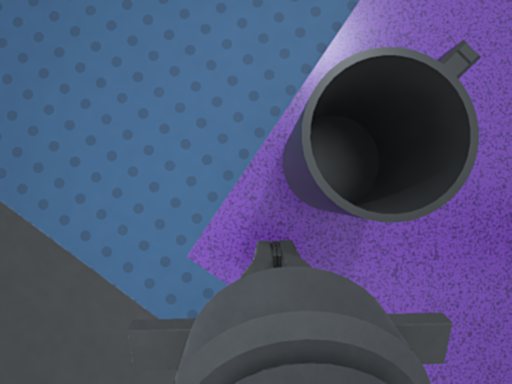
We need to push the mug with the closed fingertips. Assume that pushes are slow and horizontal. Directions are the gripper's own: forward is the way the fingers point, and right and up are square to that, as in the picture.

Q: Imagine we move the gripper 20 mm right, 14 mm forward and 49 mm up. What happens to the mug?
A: It slides, and turns clockwise by about 15° (seen from above).
